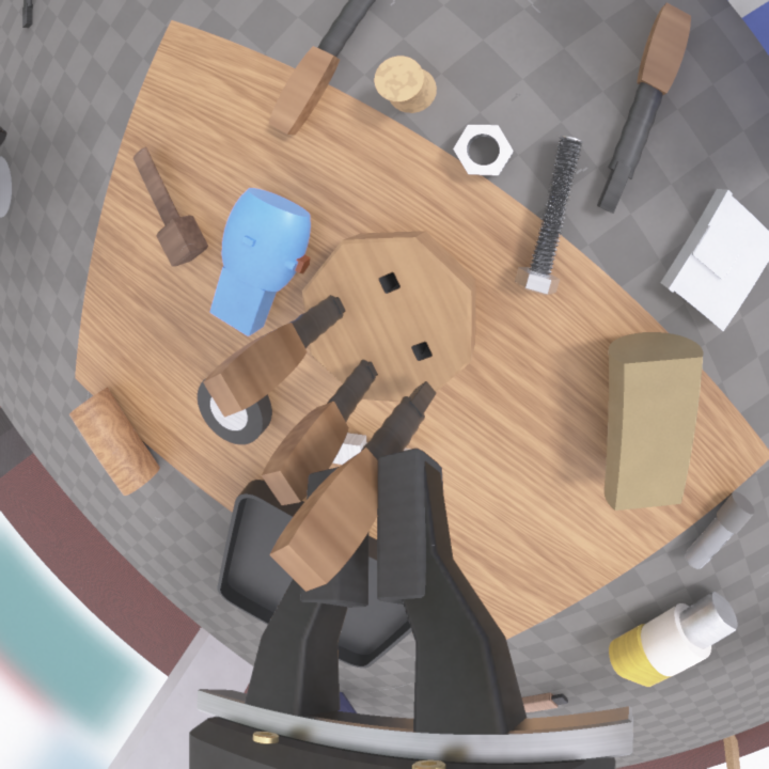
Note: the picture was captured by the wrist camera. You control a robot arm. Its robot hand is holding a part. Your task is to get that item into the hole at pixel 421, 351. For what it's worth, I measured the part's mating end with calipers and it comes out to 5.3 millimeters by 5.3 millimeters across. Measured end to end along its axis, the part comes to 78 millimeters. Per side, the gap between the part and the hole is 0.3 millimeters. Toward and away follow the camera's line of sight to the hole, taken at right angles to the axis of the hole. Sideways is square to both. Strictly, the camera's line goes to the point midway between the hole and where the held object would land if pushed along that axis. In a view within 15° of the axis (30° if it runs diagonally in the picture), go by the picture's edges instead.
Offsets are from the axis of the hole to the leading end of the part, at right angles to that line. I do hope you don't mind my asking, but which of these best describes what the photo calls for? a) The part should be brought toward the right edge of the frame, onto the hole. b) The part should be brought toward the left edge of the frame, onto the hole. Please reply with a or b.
b
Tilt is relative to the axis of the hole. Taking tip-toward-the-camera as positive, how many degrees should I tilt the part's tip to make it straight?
2.3 degrees
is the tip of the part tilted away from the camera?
yes
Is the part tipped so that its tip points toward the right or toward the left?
Its tip points toward the right.
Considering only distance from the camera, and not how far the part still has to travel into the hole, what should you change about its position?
Move it closer to the camera
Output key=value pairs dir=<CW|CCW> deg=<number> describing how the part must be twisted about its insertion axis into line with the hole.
dir=CW deg=17.9
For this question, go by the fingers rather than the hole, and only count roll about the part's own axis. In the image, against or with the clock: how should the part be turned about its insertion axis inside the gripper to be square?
with the clock
